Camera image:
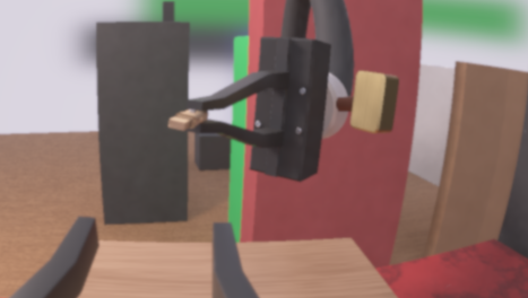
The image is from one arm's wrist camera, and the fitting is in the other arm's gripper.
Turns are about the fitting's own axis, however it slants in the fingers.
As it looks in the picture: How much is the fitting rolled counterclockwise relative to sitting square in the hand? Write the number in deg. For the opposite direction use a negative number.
-7
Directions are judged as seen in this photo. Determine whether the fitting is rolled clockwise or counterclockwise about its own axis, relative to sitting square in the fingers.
clockwise
